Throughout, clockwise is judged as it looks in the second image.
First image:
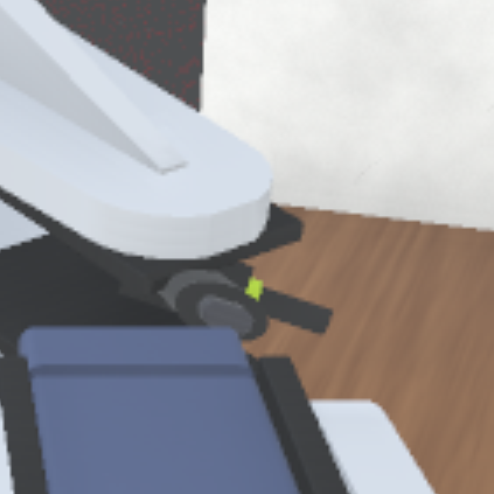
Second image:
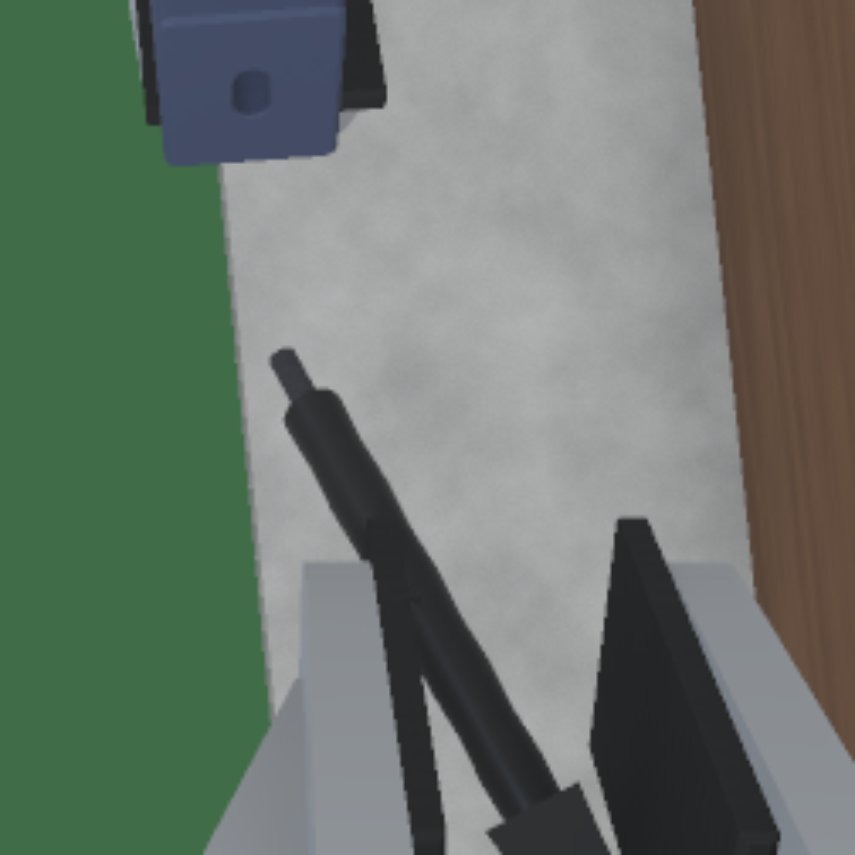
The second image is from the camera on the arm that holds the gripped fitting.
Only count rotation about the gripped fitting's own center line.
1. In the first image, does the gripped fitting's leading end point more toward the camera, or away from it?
toward
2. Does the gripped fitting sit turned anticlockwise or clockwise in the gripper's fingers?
anticlockwise
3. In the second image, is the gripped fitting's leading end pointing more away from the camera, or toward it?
away
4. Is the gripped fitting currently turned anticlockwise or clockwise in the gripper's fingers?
anticlockwise
